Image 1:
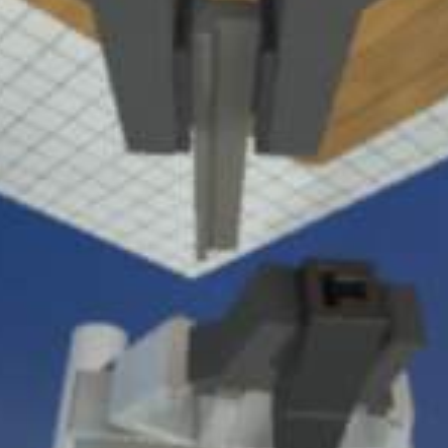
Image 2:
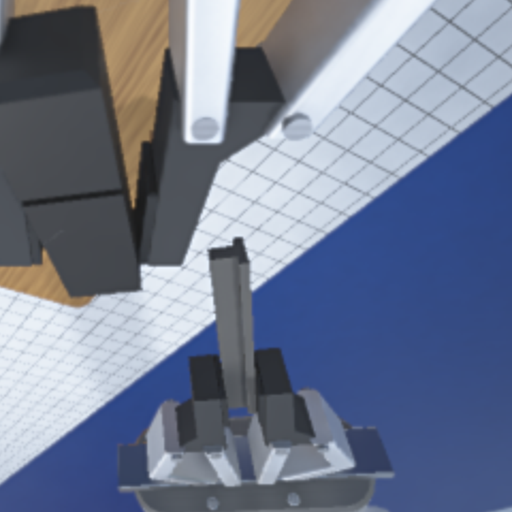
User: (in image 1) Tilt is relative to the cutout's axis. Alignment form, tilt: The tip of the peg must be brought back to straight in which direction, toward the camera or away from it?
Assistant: The tip must be brought back 16° toward the camera.

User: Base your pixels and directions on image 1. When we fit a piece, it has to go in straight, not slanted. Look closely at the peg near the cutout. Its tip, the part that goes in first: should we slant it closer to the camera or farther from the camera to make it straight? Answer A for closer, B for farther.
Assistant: A

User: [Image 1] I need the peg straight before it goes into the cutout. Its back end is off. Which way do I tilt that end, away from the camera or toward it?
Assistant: Away from the camera.

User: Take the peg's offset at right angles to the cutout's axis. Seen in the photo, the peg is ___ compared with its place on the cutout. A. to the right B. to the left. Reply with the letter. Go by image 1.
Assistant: B

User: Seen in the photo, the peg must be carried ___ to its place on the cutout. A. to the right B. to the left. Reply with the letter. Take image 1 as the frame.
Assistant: A

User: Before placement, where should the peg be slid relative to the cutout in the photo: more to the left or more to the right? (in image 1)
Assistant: It should be slid more to the right.
